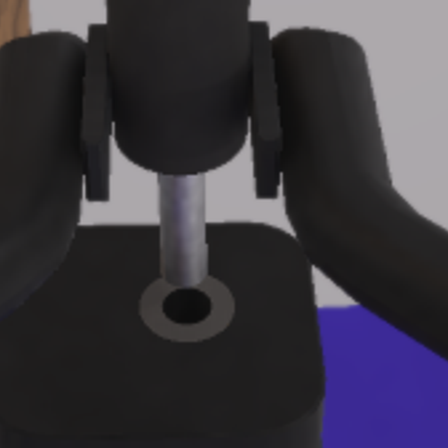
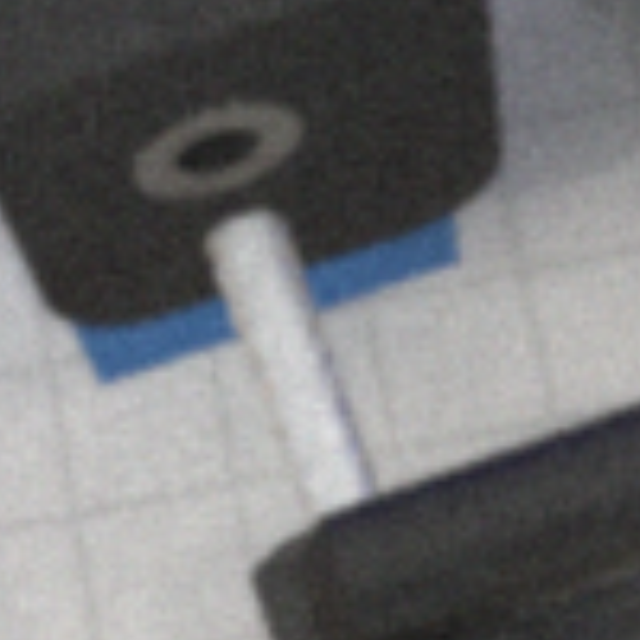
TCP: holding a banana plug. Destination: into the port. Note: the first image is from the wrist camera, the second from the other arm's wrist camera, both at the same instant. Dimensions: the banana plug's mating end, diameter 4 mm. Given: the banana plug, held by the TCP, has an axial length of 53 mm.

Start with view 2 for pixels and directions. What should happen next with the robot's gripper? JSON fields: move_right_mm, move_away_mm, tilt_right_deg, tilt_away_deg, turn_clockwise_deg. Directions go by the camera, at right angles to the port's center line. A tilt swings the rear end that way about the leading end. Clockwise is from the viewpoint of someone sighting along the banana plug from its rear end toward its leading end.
{"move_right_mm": 0.1, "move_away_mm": -0.2, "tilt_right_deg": 0, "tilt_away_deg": 0, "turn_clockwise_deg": 0}
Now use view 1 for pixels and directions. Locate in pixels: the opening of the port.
[187, 306]
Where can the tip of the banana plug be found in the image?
[184, 275]
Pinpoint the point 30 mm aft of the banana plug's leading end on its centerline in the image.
[178, 13]
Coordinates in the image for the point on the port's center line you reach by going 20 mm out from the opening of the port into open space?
[181, 150]
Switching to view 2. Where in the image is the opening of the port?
[217, 150]
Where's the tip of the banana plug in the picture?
[241, 224]
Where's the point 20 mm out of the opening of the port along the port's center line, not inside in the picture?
[346, 504]
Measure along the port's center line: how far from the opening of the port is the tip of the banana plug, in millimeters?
4.2 mm
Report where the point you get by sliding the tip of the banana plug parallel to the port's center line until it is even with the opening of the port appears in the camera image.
[215, 153]
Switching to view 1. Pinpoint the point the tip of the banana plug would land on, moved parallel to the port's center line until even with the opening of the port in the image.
[185, 305]
